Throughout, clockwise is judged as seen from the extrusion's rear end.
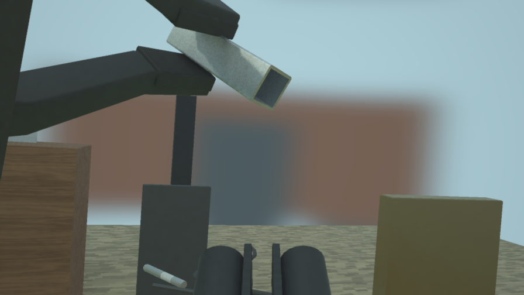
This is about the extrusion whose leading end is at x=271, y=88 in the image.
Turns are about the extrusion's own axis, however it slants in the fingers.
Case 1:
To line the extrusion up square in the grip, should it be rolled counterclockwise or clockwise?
clockwise
